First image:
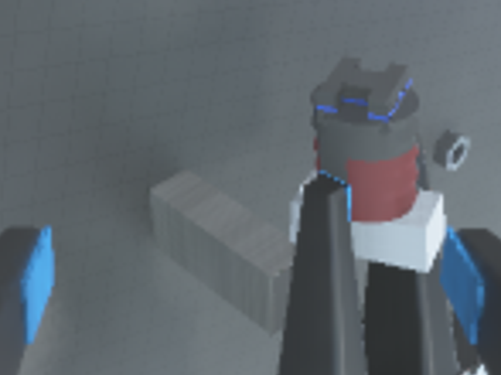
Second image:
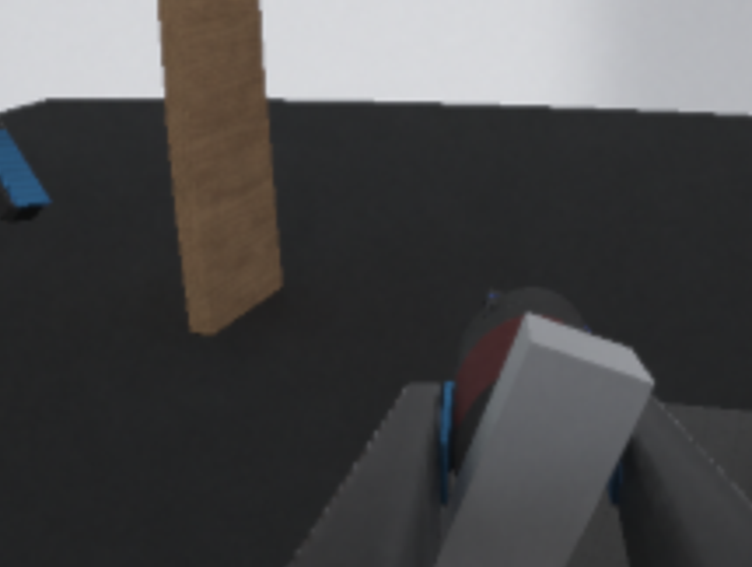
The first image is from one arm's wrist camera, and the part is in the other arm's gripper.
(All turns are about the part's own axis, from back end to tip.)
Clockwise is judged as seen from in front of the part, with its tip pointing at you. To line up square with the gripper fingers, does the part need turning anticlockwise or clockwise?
Clockwise
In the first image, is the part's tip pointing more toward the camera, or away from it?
Toward
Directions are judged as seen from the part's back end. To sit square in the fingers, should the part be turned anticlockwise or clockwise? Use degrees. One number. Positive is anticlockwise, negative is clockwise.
20
